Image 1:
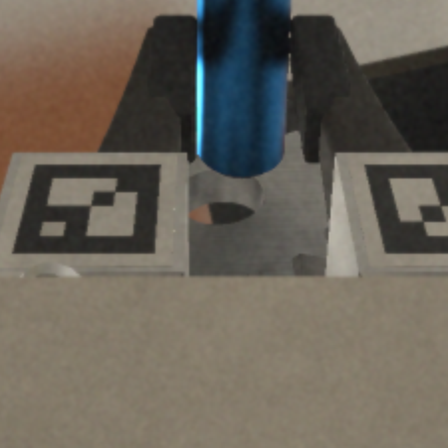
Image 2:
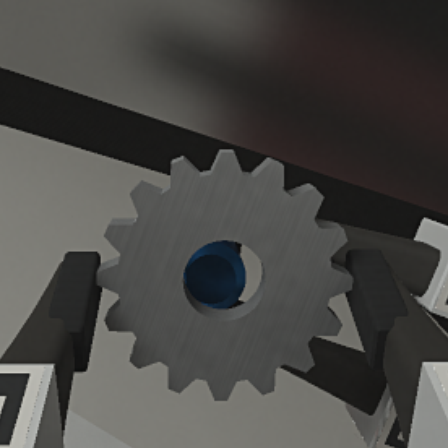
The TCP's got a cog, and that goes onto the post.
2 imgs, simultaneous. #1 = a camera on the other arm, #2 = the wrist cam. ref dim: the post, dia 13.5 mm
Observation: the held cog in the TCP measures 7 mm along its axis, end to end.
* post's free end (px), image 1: [240, 159]
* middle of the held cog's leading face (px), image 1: [220, 195]
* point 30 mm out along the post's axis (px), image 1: [237, 298]
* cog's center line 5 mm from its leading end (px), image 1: [221, 219]
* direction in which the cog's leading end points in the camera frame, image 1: [-0.05, -0.88, -0.47]
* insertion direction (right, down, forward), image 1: [0.00, -0.88, -0.48]
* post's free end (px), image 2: [210, 279]
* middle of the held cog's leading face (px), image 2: [222, 271]
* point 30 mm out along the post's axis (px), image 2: [215, 318]
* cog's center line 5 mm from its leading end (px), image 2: [223, 278]
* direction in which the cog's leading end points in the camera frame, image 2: [0.02, -0.21, 0.98]
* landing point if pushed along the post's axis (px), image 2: [221, 265]
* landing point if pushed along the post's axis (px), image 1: [220, 163]
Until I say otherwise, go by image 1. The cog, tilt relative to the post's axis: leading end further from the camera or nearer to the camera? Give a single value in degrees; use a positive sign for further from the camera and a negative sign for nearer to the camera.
+1
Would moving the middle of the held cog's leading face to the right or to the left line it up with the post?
right
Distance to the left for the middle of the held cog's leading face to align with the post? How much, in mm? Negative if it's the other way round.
-3.2
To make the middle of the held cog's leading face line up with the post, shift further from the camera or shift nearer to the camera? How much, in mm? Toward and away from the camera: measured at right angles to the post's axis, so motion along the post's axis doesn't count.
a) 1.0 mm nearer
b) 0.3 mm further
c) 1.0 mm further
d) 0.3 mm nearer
c
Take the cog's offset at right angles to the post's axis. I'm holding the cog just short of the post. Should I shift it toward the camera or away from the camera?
I should shift it away from the camera.
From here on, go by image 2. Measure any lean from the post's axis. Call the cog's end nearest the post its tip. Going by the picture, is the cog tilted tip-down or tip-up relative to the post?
tip-up
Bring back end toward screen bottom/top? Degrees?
Toward screen top, 3°
